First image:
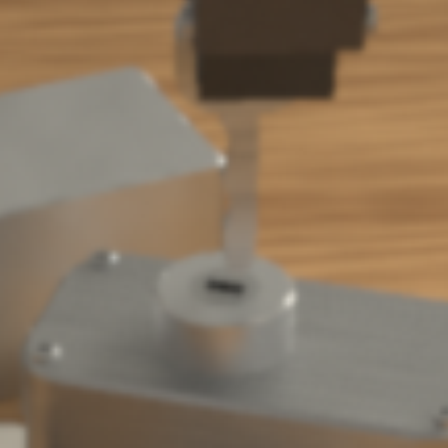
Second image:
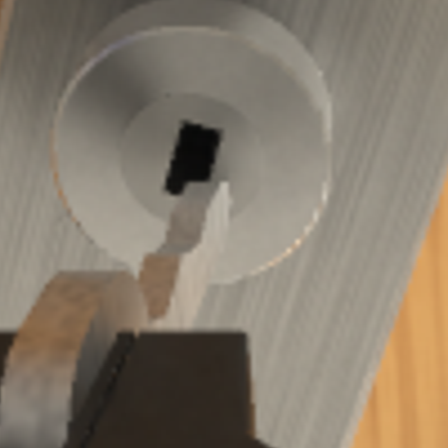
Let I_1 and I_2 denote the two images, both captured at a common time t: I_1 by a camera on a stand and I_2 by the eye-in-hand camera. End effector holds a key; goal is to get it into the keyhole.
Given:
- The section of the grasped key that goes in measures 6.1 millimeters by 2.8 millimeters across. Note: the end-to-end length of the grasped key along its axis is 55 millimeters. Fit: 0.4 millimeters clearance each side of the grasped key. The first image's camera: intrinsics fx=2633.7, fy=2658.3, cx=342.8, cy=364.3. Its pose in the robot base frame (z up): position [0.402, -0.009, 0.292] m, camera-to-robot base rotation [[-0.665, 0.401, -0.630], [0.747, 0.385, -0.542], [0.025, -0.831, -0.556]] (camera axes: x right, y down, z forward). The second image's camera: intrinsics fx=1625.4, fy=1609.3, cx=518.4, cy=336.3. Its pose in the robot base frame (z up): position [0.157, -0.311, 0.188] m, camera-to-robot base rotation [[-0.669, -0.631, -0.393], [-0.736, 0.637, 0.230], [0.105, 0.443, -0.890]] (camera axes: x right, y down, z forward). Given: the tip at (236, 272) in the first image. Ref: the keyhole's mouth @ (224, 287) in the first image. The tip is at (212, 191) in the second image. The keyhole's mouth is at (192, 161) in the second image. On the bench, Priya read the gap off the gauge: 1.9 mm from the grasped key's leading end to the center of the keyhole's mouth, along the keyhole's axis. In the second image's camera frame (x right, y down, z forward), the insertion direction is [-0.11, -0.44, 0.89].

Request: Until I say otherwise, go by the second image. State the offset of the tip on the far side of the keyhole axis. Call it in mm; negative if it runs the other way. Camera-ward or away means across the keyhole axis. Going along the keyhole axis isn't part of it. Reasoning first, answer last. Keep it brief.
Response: The second image: tip at (212, 191), keyhole at (192, 161)
The first image: tip at (236, 272), keyhole at (224, 287)
Let g be the gap along the axis, d the offset away from the second image's camera, and s the offset to the right in the second image
s ≈ 2.1 mm
In the second image it looks 2.1 mm out along the axis: 0.35 g + 0.94 d - 0.02 s = 2.1
In the first image it looks 2.5 mm out along the axis: 0.85 g - 0.1 d + 0.52 s = 2.5
Solving: g = 1.8 mm, d = 1.6 mm
Final answer: 1.6
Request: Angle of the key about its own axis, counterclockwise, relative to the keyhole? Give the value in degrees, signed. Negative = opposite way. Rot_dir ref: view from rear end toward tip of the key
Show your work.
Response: Across its tip, its midline runs from (196, 191) to (229, 191)
Matched to the keyhole, that would run from (196, 186) to (228, 196)
So it's rolled about 20° counterclockwise
Final answer: 20
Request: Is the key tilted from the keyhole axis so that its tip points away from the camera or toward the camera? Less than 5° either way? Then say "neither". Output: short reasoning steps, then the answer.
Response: If it were straight, the key would be seen about 22° from end-on
It's seen about 24° from end-on
Its rear end leans 24 - 22 = 2° away from the camera, so its tip points toward the camera
Final answer: neither
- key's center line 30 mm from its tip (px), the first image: (240, 123)
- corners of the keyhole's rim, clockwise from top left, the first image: (208, 278), (246, 284), (241, 295), (202, 289)
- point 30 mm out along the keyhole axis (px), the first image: (224, 128)
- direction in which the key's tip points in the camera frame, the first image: [-0.05, 0.77, 0.64]
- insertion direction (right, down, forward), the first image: [-0.03, 0.83, 0.56]
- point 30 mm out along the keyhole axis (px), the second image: (160, 313)
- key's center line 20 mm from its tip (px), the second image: (166, 294)
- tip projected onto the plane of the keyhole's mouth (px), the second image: (214, 183)
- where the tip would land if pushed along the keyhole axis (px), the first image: (236, 281)
